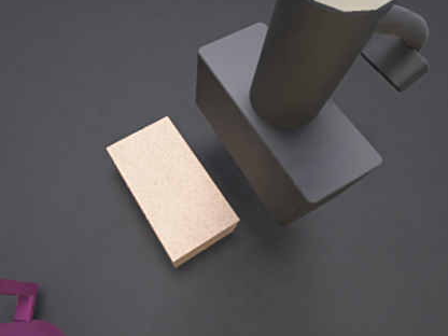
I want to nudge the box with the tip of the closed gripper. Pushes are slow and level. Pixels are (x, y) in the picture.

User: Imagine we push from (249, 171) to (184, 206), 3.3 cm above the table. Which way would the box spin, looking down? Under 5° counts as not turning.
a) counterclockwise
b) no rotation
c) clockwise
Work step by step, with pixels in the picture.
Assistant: In the picture, it goes mostly left.
The center of mass is at (171, 190). Projected to the push's height, it's at (170, 186).
The push's line passes below the center of mass.
Pushing left, below the center of mass, turns it clockwise.
Answer: c
